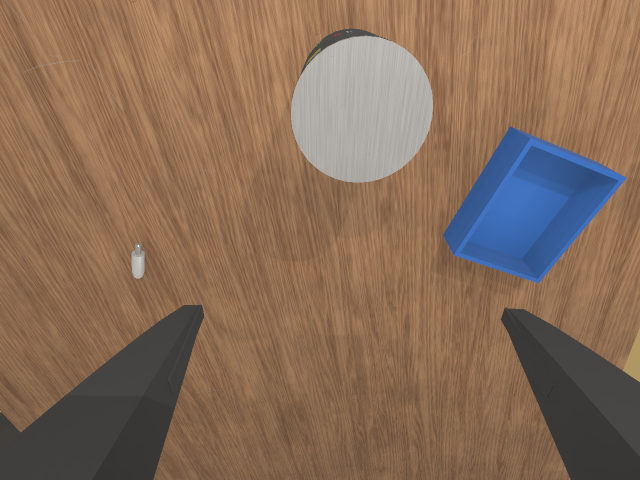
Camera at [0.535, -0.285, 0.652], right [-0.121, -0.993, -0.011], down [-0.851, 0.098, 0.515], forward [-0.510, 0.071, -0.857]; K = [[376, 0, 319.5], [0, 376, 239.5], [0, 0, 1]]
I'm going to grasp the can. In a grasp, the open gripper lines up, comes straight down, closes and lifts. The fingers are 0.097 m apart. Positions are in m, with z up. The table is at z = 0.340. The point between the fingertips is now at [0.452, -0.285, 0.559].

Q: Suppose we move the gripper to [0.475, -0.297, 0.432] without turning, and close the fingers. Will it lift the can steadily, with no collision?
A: Yes

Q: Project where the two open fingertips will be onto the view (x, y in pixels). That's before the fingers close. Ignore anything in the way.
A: [273, 129] and [440, 131]

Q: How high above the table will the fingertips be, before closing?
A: 0.092 m

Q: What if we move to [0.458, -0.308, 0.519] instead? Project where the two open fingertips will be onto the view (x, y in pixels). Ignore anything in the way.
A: [283, 227] and [524, 229]

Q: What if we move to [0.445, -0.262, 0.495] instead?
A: [199, 235] and [399, 236]

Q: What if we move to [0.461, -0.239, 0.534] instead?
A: [96, 257] and [353, 260]

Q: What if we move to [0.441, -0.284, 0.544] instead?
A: [221, 304] and [481, 307]

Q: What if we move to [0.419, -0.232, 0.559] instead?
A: [92, 387] and [347, 390]

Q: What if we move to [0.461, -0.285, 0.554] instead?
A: [199, 276] and [499, 279]

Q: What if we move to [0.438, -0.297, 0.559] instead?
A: [250, 338] and [534, 341]
